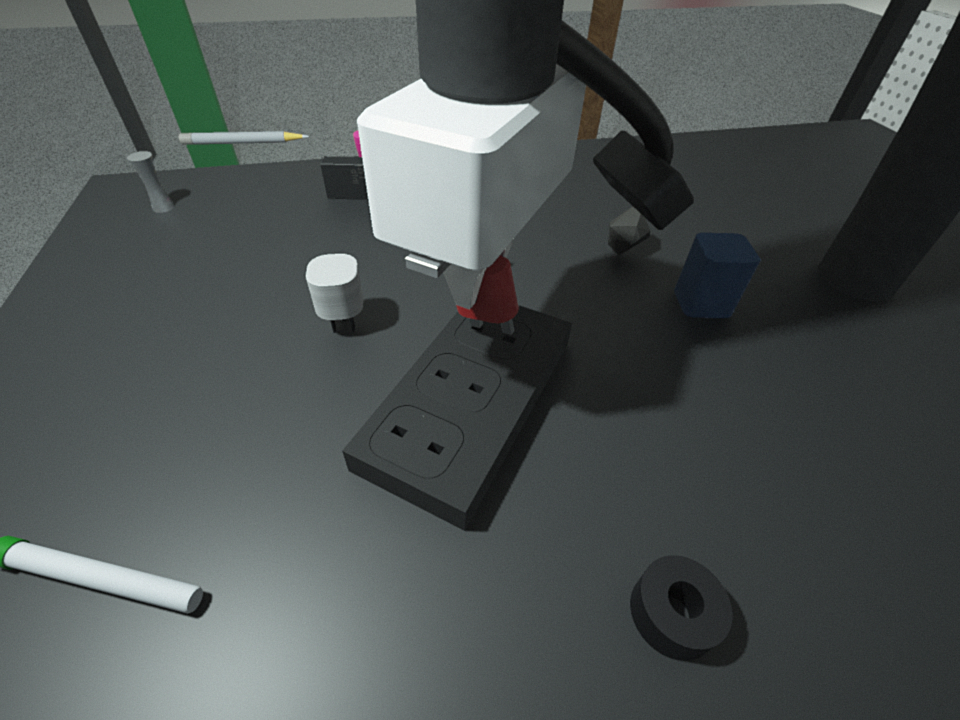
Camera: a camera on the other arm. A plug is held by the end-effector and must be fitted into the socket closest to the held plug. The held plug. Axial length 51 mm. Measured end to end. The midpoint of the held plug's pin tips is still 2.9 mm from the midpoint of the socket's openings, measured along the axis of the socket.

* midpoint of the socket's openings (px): (493, 333)
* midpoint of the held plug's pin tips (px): (492, 328)
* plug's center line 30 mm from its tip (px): (483, 292)
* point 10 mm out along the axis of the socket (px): (494, 321)
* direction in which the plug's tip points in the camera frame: [0.21, 0.67, 0.72]
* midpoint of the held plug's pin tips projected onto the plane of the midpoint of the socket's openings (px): (492, 332)
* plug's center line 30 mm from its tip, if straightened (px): (495, 290)
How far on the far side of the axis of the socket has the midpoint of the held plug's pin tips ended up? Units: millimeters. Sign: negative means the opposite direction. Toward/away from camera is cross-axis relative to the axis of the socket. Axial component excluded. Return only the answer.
1.2
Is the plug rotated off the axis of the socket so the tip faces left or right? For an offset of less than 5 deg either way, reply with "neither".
right
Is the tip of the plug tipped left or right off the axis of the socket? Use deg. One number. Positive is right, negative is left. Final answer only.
13
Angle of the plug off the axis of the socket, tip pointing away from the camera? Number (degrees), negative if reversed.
2
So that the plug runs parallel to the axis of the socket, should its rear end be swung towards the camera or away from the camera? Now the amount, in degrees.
away, 2 deg
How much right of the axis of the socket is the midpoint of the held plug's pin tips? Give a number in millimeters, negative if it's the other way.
-0.6
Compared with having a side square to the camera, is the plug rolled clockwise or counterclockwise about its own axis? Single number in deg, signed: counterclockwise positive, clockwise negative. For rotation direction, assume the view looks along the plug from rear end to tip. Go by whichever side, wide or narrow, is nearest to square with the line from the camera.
-35
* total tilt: 13 deg
